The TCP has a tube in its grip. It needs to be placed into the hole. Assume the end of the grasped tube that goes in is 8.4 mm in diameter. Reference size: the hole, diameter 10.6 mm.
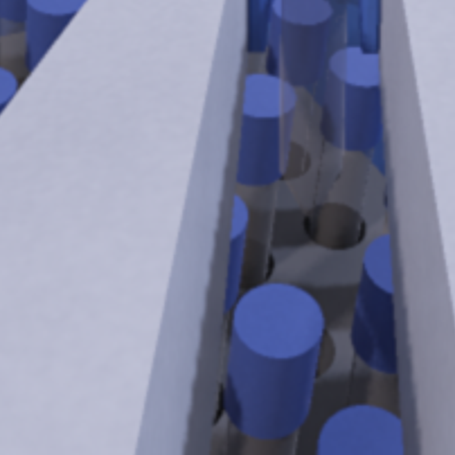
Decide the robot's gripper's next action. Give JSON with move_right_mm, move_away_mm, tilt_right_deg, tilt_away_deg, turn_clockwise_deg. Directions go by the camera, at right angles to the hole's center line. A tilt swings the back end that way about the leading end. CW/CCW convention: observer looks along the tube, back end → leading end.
{"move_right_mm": 1.3, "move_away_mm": -0.7, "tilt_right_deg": 6, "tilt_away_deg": 1, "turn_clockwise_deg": 0}
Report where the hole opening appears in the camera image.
[299, 348]
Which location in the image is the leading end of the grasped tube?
[310, 211]
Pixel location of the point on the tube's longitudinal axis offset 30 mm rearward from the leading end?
[314, 25]
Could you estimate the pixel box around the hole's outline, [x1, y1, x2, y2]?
[262, 317, 335, 380]
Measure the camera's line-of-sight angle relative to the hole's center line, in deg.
42 degrees
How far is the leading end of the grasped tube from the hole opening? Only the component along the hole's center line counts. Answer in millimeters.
24.1 mm
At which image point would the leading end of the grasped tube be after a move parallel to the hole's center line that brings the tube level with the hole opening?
[290, 342]
